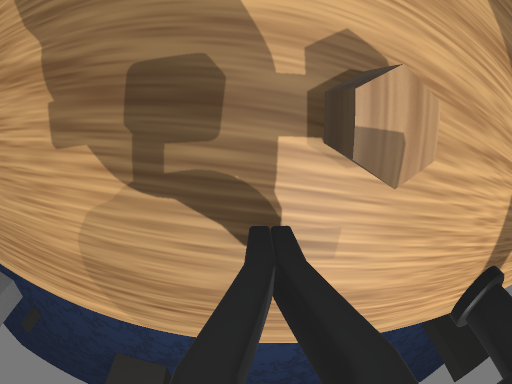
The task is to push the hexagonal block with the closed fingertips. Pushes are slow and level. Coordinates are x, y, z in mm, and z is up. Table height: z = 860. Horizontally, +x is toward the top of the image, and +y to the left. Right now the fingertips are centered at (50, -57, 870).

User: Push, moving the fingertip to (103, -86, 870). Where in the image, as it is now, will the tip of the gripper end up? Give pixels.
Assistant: (345, 130)

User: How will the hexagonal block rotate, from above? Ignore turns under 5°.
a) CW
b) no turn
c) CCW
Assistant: a
